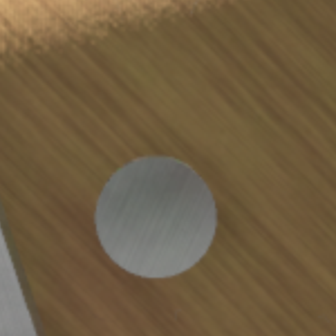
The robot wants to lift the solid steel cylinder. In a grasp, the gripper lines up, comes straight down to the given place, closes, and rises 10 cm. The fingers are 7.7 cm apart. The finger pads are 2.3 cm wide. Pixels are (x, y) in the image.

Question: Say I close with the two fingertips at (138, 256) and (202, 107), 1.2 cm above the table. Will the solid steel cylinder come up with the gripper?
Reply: No.
